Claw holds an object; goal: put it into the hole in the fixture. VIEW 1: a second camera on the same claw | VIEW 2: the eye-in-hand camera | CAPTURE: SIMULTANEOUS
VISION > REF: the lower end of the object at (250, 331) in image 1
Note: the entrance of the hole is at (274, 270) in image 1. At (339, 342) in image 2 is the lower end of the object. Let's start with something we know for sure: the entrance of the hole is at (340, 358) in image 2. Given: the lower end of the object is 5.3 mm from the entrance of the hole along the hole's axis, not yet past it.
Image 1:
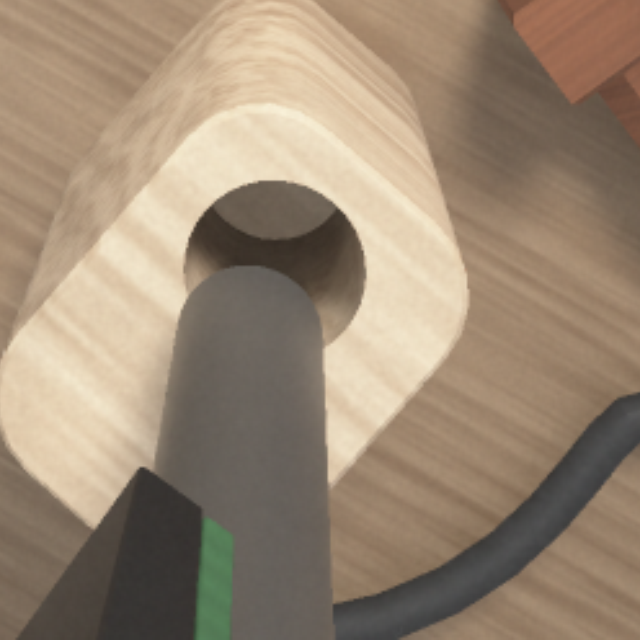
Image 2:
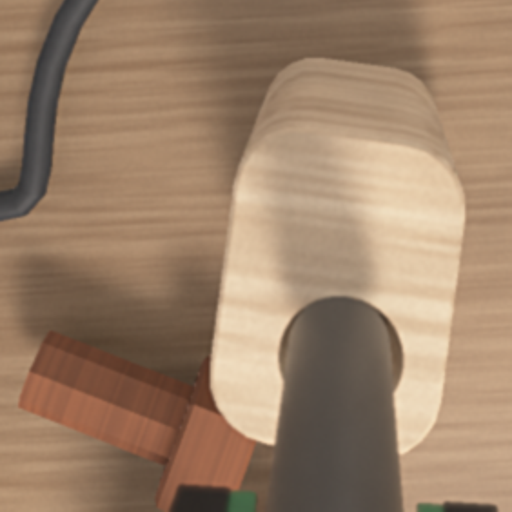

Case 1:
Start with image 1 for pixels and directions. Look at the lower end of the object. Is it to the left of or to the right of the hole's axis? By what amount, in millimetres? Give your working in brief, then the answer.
Tip at (250, 331), hole at (274, 270)
Gap along the axis ≈ 5.3 mm
Pushed straight in, it lands at (250, 308)
Its miss has a component of 23.2 px to the left
Scale that way ≈ 9.59 px/mm
Offset = 23.2 / 9.59 = 2.4 mm
Answer: left, 2.4 mm

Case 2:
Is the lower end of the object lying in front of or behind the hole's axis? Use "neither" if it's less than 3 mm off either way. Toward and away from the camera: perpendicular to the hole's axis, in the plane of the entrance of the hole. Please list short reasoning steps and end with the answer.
Image 1: tip at (250, 331), hole at (274, 270)
Image 2: tip at (339, 342), hole at (340, 358)
Let g be the gap along the axis, d the offset away from image 1's camera, and s the offset to the right in image 1
s ≈ -2.4 mm
In image 1 it looks 5.7 mm out along the axis: 0.38 g + 0.93 d + 0.02 s = 5.7
In image 2 it looks -2.1 mm out along the axis: 0.42 g - 0.75 d + 0.51 s = -2.1
Solving: g = 5.2 mm, d = 4.1 mm
Answer: behind

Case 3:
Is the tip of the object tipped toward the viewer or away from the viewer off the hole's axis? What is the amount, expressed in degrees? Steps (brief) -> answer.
If it were straight, the object would be seen about 24° from end-on
It's seen about 25° from end-on
Its rear end leans 25 - 24 = 1° away from the viewer, so its tip points toward the viewer
Answer: toward, 1°

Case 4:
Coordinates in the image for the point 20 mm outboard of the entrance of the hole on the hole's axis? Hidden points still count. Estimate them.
(274, 359)

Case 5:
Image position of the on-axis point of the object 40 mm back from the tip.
(234, 573)

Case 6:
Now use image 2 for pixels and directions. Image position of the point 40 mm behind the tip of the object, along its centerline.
(334, 497)

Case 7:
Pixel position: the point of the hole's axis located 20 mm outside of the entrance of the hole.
(338, 427)

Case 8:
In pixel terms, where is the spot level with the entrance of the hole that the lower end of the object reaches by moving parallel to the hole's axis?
(340, 327)
